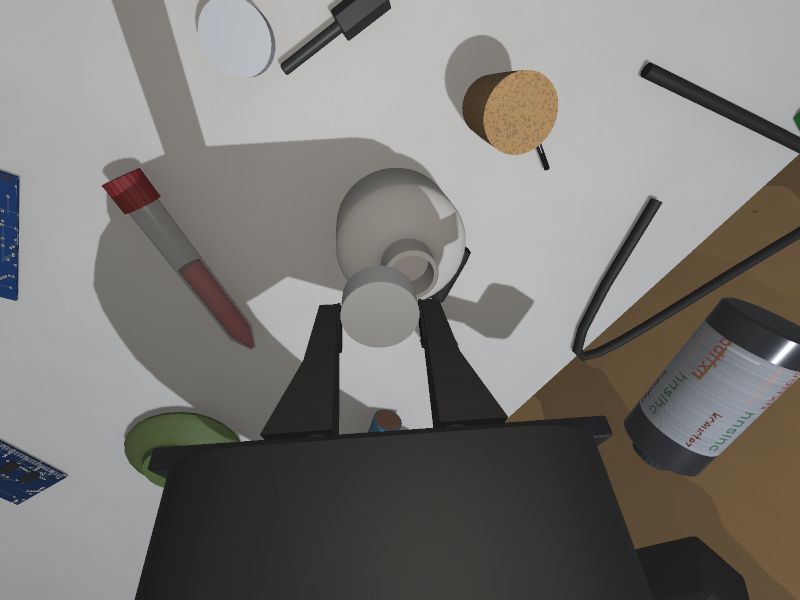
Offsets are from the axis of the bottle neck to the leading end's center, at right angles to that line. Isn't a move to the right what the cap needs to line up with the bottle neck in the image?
Yes
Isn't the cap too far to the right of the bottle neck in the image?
No
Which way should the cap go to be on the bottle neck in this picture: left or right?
right
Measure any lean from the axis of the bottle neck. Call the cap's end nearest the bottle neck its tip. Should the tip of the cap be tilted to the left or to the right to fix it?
The tip should be tilted to the left.
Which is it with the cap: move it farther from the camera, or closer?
Move it farther from the camera, 6.1 mm.
